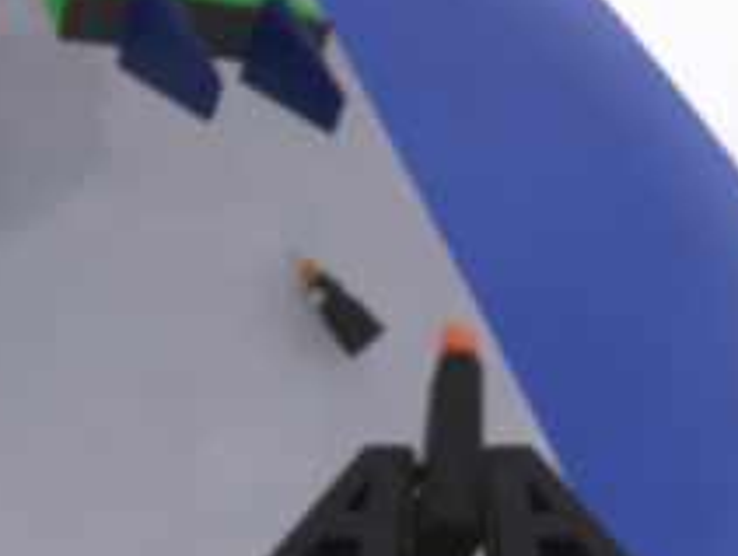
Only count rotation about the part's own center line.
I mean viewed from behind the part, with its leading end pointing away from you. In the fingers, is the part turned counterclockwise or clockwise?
Clockwise

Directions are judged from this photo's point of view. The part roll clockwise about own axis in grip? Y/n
Yes
